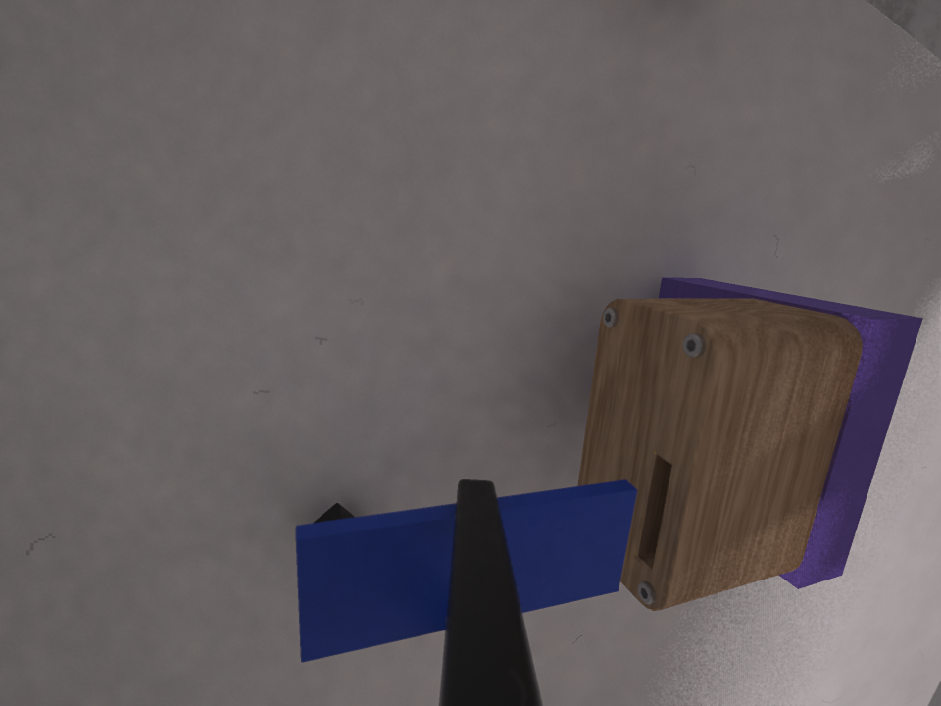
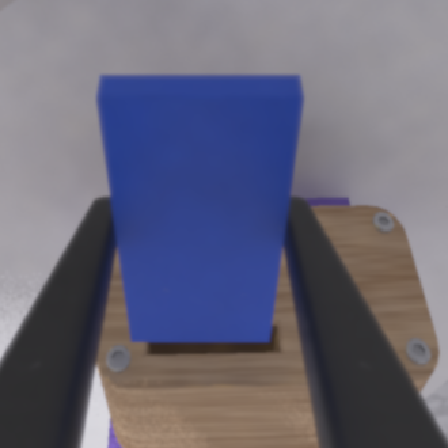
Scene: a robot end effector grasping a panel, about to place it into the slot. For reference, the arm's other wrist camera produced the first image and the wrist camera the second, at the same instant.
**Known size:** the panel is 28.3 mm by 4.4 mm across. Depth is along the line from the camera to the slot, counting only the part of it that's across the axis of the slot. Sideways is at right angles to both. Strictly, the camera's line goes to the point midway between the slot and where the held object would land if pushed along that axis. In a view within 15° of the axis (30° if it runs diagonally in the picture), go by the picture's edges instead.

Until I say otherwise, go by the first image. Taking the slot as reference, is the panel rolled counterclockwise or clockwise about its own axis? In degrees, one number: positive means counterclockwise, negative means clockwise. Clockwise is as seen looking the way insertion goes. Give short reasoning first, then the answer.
Across its tip, its midline runs from [613, 584] to [632, 484]
Matched to the slot, that would run from [614, 585] to [631, 483]
So it's rolled about 1° clockwise
Answer: -1
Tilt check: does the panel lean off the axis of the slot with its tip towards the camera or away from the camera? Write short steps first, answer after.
If it were straight, the panel would be seen about 55° from end-on
It's seen about 57° from end-on
Its rear end leans 57 - 55 = 2° away from the camera, so its tip points towards the camera
Answer: towards
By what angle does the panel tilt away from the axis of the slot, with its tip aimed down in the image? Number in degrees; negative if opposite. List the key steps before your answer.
Tip at [622, 536]
50 mm back along its center line: [418, 573]
If it were straight, that would be at [421, 580]
The difference has a component of 7.1 px up in the image
At about 5.32 px/mm, that's 7.1 / 5.32 = 1.3 mm
Its rear end leans asin(1.3 / 50) = 1° that way, so its tip points down in the image
Answer: +1
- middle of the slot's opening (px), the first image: [651, 513]
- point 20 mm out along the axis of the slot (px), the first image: [584, 526]
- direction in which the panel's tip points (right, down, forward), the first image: [0.94, -0.03, 0.33]
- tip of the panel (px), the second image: [200, 331]
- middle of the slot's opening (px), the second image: [213, 338]
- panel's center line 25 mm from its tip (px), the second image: [200, 268]
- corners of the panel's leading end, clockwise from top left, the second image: [133, 320], [267, 320], [269, 342], [131, 342]
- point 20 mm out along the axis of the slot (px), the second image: [215, 298]
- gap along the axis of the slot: 10.2 mm
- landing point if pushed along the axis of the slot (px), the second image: [199, 350]
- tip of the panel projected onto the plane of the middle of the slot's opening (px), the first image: [656, 529]
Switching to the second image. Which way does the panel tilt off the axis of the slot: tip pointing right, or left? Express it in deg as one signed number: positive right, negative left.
0
